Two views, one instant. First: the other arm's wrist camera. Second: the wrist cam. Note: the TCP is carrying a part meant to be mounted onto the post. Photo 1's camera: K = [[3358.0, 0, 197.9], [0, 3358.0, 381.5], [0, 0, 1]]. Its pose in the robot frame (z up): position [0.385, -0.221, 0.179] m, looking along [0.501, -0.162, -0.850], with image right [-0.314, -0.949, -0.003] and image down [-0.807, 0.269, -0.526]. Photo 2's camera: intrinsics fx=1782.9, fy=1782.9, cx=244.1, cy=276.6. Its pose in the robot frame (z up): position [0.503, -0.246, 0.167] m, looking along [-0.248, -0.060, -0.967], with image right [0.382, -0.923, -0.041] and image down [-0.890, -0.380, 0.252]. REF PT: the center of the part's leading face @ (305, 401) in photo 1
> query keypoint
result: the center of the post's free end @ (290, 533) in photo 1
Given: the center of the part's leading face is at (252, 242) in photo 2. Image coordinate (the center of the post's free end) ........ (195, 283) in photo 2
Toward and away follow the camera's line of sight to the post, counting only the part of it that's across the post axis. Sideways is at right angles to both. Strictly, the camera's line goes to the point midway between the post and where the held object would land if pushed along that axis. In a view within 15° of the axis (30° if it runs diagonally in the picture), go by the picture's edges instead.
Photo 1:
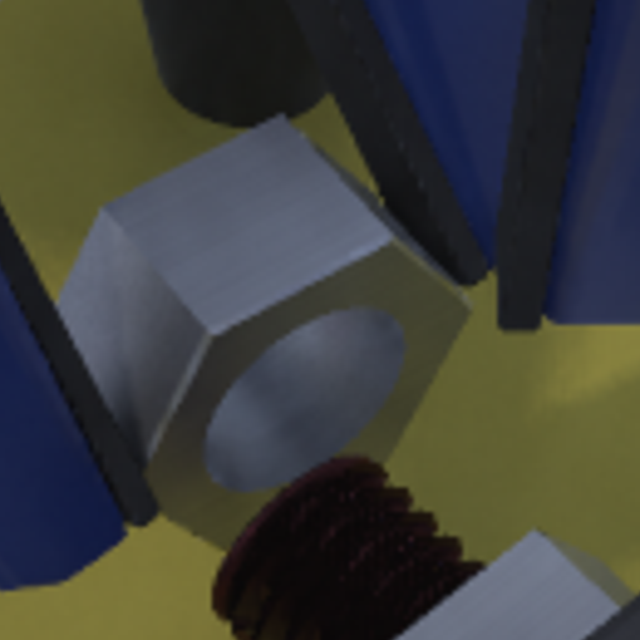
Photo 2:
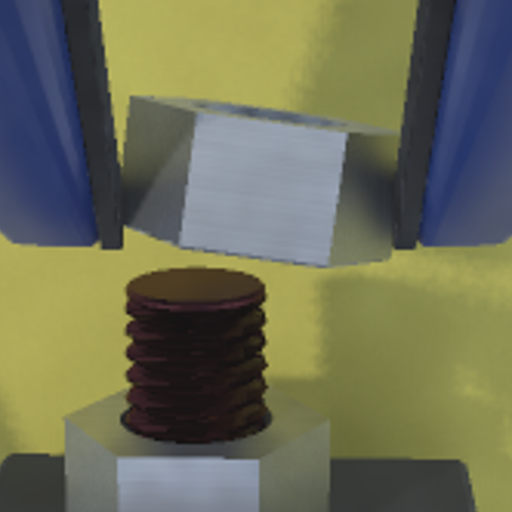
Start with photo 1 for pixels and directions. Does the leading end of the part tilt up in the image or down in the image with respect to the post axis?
Down

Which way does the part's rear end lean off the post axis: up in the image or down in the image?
Up

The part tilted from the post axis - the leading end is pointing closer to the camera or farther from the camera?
Closer

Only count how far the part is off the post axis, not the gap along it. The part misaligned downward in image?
No

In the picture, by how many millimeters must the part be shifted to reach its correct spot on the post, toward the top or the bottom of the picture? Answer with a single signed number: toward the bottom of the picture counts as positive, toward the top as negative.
+5.5 mm

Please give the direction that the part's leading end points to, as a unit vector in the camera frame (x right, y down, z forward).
[0.54, 0.65, -0.53]

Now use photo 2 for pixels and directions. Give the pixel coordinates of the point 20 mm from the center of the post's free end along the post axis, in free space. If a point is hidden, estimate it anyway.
(193, 38)

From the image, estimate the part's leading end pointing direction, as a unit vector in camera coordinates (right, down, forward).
[-0.14, 0.98, 0.15]

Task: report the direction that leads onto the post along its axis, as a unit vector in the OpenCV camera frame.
[0.00, 0.97, 0.25]

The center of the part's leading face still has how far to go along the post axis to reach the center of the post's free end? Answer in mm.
4.2 mm

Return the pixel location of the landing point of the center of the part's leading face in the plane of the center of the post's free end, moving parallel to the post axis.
(252, 293)

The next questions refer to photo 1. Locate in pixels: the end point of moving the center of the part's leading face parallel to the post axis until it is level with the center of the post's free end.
(359, 453)
